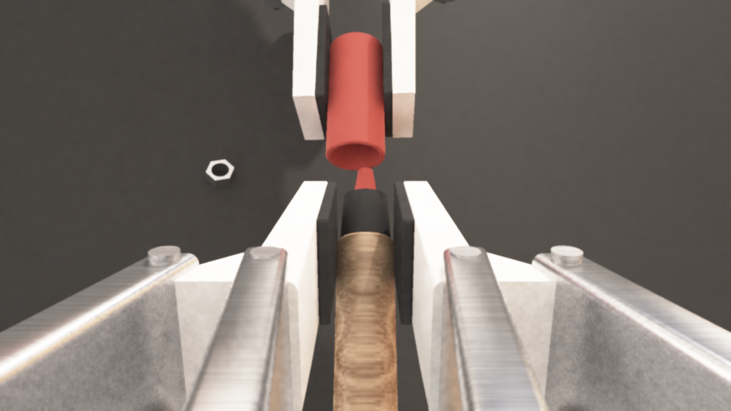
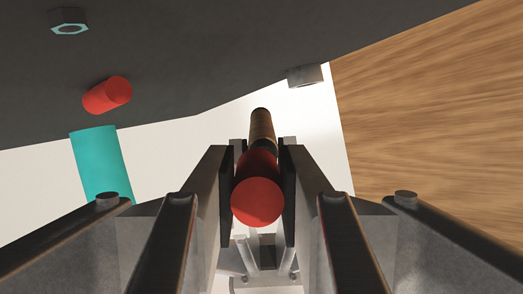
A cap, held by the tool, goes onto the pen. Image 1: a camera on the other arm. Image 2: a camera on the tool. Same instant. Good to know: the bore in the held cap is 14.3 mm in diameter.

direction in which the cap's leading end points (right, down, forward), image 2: [-0.01, -0.23, 0.97]

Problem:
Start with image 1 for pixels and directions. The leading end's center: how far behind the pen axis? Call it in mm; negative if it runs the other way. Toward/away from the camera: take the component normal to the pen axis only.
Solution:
0.1

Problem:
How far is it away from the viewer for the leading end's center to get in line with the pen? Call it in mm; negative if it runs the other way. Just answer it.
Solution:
-0.1
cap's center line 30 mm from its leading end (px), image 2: (257,193)
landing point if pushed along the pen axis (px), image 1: (355,171)
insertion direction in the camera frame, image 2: [-0.01, -0.23, 0.97]
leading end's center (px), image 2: (257,167)
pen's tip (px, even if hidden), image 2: (264,164)
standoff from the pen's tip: 4.6 mm
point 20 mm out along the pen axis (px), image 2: (264,179)
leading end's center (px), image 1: (355,156)
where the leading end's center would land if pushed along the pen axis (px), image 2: (257,164)

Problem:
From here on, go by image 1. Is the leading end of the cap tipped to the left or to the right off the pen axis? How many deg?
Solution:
0°
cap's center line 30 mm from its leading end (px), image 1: (356,71)
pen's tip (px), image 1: (365,171)
